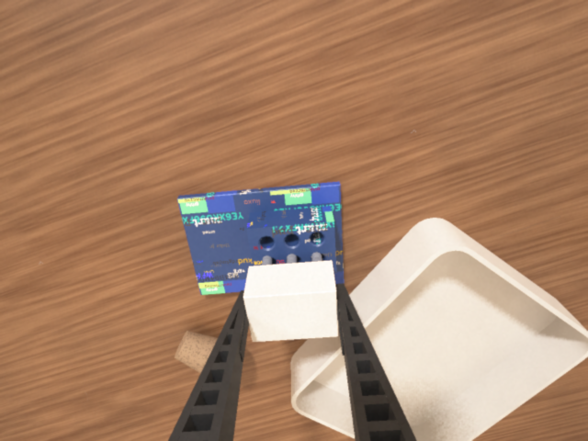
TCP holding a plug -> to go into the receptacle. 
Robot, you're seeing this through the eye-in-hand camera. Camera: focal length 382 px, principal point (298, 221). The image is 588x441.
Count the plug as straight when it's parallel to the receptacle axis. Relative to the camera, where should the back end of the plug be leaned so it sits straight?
Toward the camera
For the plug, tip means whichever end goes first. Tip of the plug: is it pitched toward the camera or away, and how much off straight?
Toward, 2°
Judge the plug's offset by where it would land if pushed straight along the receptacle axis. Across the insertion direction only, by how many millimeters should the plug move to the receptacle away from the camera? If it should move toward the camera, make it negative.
-8.9 mm
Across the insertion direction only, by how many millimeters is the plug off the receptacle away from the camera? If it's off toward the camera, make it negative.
+8.9 mm
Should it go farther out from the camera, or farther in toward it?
Farther in toward the camera, 8.9 mm.
